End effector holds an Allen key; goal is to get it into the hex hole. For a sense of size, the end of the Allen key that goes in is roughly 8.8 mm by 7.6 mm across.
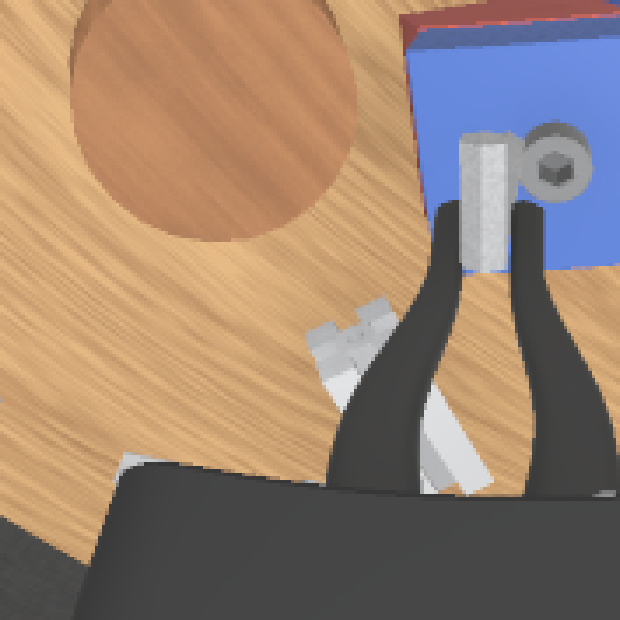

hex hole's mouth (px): [555, 170]
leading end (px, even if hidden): [508, 148]
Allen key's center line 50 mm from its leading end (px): [486, 232]
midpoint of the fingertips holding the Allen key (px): [490, 208]
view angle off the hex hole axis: 23°
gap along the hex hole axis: 12 mm
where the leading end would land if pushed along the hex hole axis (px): [510, 129]
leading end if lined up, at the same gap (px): [555, 190]

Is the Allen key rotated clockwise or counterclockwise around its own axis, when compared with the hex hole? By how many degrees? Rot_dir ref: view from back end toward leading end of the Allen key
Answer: clockwise, 5°

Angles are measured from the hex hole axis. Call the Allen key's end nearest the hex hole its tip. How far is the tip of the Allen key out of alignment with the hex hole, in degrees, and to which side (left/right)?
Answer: 2 degrees, right

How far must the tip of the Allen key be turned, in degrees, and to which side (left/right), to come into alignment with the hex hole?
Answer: 2 degrees, left

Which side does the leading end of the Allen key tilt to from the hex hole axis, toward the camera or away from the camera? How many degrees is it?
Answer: away, 4°

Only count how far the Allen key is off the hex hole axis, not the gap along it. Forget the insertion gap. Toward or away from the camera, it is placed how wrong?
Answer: Too much toward the camera
